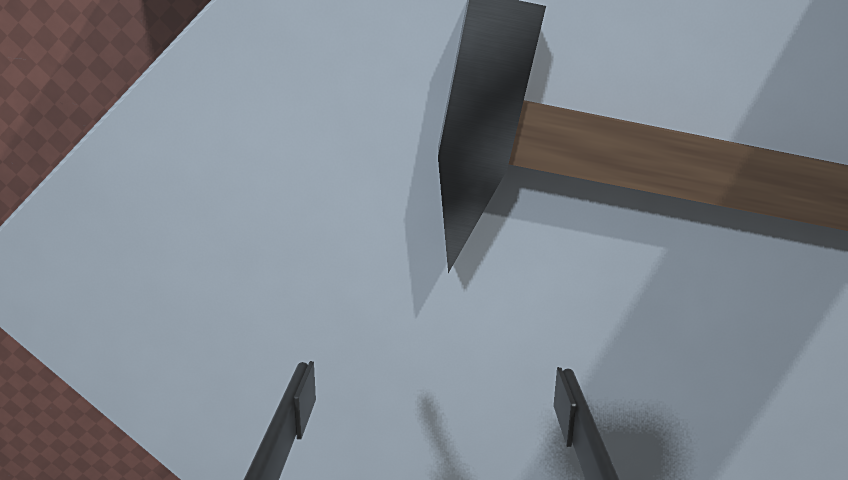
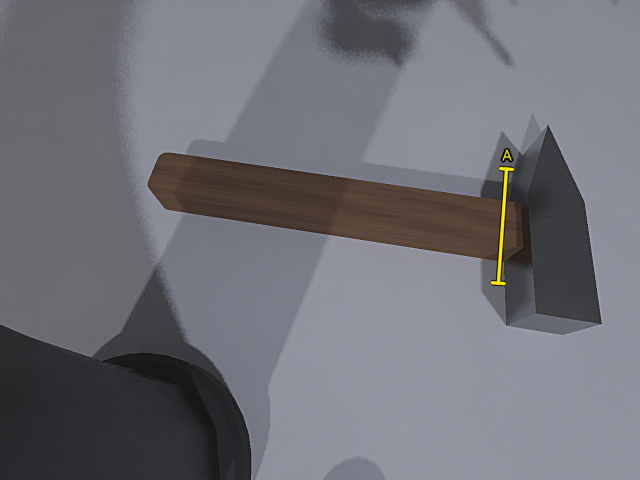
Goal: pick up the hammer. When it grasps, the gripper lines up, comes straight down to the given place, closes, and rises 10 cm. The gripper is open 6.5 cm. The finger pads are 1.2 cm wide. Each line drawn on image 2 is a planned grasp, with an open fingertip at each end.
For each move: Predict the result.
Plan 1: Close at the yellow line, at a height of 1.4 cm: It's held firmly, and lifts cleanly.
